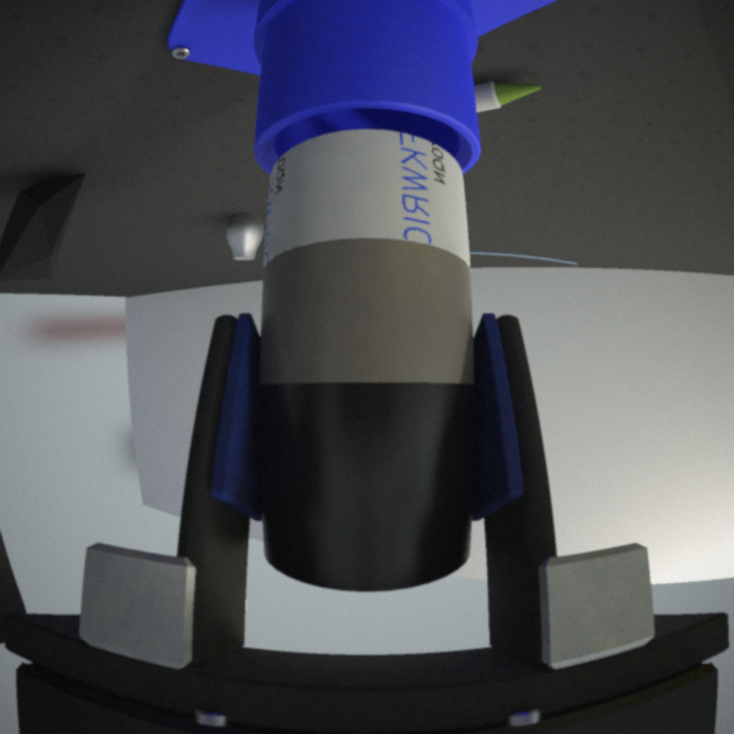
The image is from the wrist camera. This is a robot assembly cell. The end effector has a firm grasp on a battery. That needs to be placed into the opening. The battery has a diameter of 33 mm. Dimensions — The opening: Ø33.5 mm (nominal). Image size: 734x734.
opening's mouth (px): x=367, y=159
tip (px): x=366, y=183
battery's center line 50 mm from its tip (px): x=367, y=483
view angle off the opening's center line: 66.4°
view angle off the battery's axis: 60.5°
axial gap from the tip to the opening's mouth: 6 mm
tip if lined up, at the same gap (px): x=367, y=187
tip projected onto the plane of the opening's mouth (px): x=366, y=154
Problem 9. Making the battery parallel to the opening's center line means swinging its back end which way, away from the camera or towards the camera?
away
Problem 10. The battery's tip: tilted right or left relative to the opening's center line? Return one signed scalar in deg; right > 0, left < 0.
0.5
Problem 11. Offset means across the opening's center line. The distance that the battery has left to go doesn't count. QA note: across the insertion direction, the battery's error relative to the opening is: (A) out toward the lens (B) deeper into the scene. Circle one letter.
A
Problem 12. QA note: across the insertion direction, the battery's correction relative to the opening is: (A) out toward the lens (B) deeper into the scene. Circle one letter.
B
